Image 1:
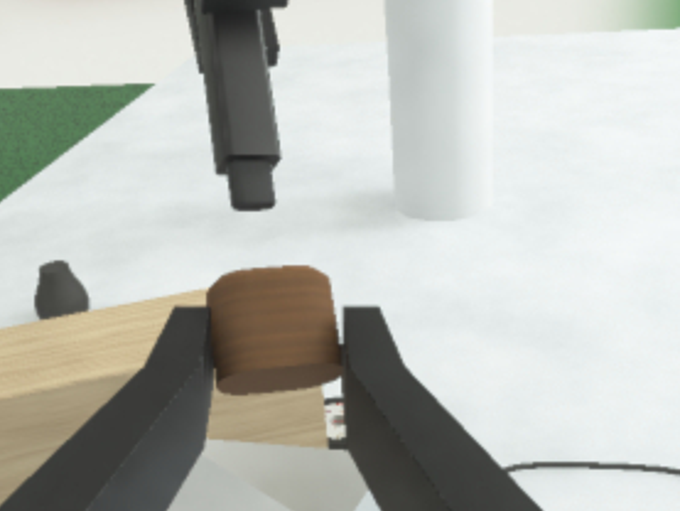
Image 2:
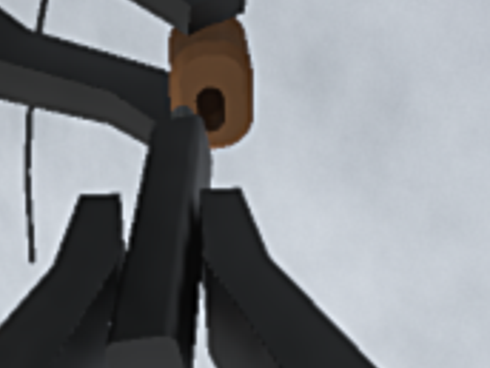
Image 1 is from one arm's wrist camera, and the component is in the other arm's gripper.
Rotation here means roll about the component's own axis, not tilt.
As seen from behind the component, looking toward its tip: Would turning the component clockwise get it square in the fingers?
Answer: yes
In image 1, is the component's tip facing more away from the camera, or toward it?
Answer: toward
